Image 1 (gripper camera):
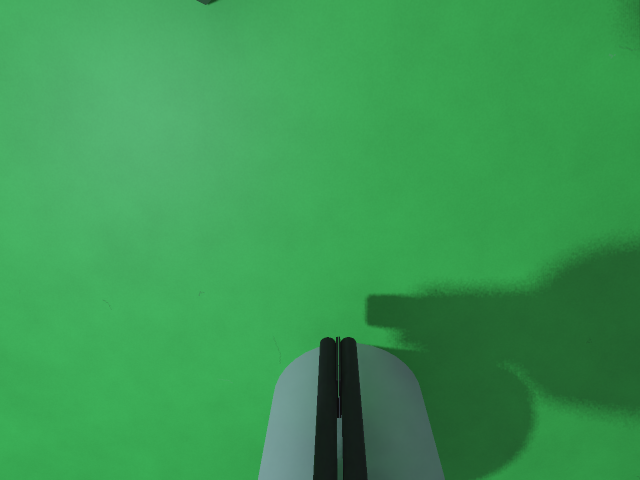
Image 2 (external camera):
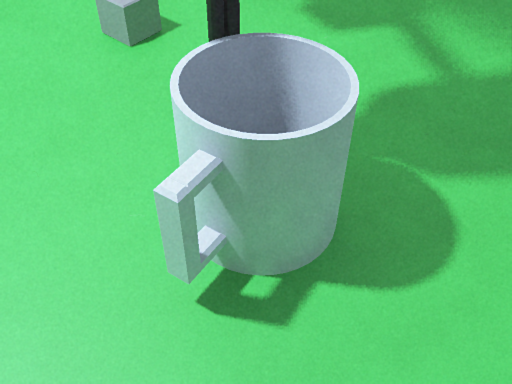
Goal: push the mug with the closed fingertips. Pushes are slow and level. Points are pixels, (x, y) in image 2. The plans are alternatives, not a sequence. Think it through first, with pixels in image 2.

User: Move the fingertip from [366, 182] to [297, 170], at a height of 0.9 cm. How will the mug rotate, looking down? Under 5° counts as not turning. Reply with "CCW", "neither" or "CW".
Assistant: Center of mass: [255, 171]
Looking along the push, its line passes 3.5 cm right of the center of mass.
Pushing on the right turns it counterclockwise.
Answer: CCW

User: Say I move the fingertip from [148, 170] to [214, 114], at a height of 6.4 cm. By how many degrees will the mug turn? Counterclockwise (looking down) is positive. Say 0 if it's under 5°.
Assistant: Center of mass: [255, 171]
Looking along the push, its line passes 2.1 cm left of the center of mass.
Pushing on the left turns it clockwise.
Answer: -28
